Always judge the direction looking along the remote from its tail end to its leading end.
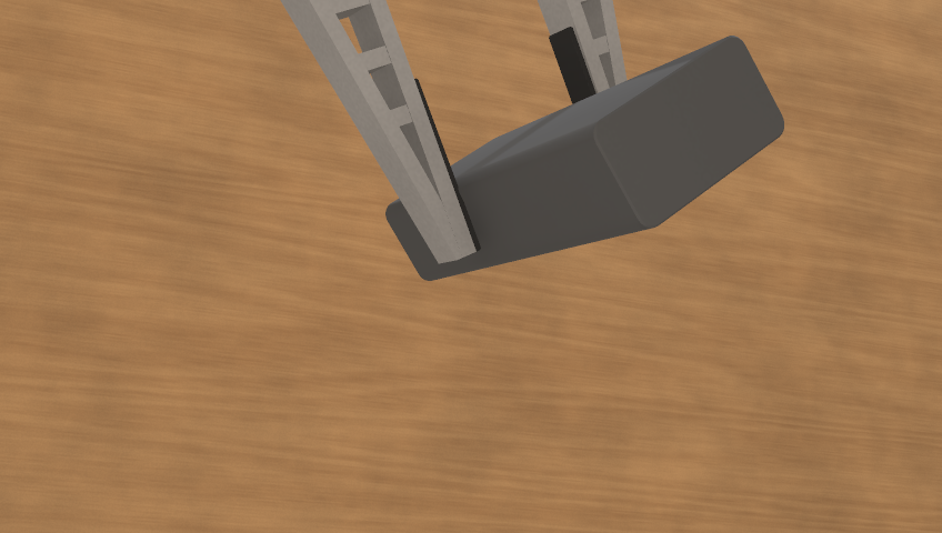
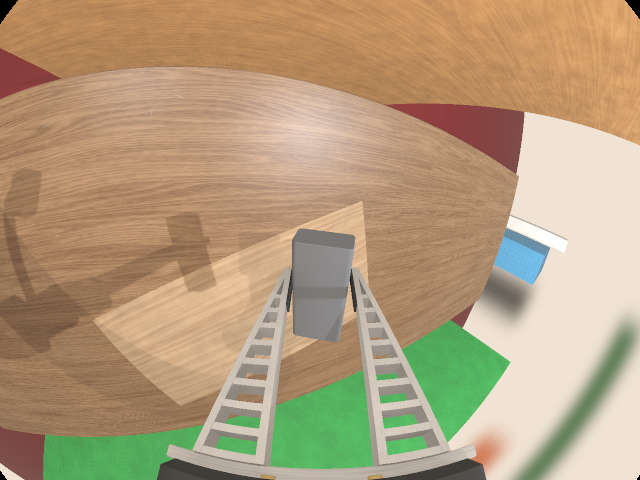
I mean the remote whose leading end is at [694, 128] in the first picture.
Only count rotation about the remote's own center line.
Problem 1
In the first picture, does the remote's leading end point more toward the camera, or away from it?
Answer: toward

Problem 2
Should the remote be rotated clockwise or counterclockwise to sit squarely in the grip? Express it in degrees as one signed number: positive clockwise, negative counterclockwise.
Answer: -9
